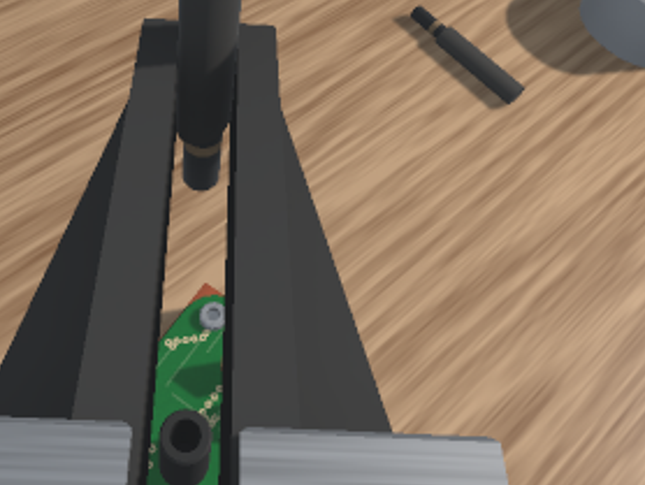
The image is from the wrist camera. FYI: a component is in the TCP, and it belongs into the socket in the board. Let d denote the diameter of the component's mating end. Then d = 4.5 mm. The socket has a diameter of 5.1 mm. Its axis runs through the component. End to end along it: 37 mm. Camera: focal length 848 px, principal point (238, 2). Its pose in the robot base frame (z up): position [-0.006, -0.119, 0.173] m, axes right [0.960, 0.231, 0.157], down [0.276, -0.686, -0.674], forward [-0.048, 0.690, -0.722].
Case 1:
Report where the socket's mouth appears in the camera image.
(185, 435)

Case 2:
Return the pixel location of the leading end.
(200, 176)

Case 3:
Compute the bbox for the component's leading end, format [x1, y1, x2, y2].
[182, 161, 219, 192]

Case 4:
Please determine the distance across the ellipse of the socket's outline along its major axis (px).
34

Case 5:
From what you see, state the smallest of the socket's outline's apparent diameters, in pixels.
32

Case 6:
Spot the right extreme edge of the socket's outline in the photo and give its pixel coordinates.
(201, 436)

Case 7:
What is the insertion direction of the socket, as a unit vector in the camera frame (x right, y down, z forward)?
[-0.06, 0.73, 0.68]

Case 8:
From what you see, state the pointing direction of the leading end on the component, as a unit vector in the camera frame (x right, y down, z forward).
[-0.06, 0.73, 0.68]

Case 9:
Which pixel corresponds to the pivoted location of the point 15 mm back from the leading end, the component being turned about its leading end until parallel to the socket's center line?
(205, 94)

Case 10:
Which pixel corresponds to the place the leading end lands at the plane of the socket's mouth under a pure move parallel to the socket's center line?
(188, 379)

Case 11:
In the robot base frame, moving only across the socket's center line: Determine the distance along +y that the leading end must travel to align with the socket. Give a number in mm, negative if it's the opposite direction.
-8.6

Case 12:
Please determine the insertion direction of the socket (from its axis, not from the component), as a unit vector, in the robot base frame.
[0.11, -0.04, -0.99]

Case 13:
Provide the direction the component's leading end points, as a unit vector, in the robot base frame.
[0.11, -0.04, -0.99]

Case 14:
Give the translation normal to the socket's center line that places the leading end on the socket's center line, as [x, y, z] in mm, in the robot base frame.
[1.8, -8.6, 0.6]

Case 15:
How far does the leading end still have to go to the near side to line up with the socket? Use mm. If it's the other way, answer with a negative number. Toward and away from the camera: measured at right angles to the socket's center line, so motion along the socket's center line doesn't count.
8.8
